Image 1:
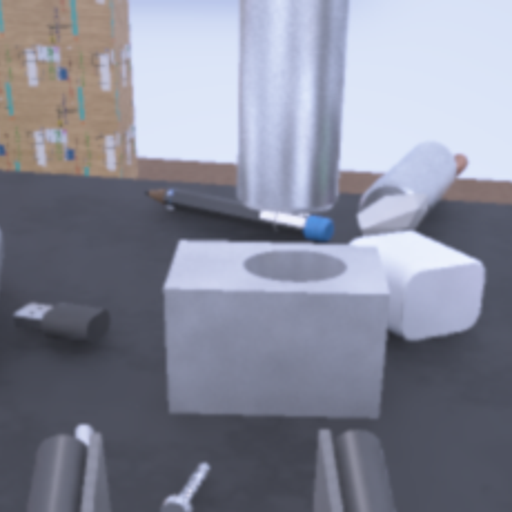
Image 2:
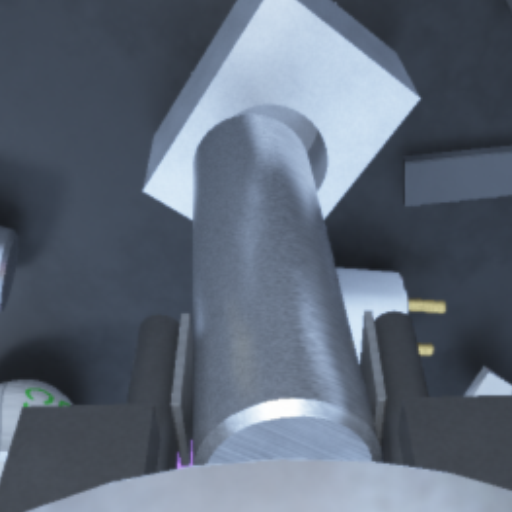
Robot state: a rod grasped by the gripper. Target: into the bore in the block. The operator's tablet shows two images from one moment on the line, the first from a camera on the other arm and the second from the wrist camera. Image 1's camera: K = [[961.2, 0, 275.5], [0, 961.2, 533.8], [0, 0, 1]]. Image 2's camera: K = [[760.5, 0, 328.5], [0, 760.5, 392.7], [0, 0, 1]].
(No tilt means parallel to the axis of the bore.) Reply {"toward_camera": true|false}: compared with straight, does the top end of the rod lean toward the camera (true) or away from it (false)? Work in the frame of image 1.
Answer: {"toward_camera": false}

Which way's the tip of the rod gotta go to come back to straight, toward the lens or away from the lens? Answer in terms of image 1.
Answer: Away

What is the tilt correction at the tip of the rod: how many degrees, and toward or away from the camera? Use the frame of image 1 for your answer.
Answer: 3° away from the camera

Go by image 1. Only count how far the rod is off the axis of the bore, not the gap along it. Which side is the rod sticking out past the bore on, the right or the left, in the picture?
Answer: left

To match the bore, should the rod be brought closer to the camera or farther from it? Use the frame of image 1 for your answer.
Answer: Farther

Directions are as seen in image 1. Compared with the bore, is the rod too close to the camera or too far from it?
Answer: Too close
